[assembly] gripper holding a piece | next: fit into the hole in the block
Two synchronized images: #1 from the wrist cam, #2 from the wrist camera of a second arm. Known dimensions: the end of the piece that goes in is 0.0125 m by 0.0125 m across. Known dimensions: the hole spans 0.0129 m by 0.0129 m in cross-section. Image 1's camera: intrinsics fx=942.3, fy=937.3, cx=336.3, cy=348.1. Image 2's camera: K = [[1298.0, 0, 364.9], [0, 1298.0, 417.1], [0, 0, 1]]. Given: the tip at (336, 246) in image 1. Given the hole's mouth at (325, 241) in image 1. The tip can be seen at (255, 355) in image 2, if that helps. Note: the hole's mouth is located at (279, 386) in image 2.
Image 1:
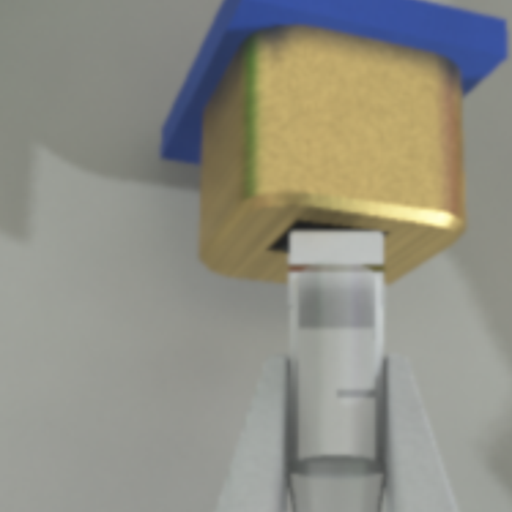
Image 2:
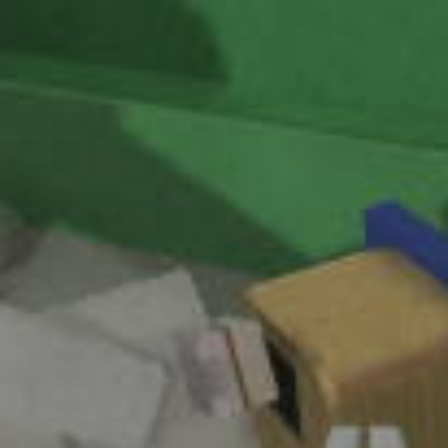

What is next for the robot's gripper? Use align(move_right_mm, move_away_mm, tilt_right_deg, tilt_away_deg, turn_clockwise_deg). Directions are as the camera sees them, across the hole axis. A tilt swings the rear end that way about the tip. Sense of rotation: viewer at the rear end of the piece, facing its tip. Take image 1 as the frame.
align(-1.5, 6.3, 0, 0, 22)
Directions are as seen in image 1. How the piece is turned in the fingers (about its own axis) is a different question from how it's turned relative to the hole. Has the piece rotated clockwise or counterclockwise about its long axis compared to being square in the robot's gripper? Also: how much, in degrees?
0°
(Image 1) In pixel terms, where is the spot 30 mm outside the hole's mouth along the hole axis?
(325, 443)
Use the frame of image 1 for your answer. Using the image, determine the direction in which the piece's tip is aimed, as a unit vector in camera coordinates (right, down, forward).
[0.00, -0.97, 0.22]
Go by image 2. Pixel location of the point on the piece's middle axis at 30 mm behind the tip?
(69, 416)
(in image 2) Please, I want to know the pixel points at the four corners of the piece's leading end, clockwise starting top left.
(232, 316), (258, 321), (278, 396), (252, 387)
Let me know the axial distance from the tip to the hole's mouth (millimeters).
3.0 mm
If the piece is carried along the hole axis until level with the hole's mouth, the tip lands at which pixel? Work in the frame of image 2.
(272, 349)
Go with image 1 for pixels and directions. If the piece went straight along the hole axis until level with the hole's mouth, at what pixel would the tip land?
(336, 226)
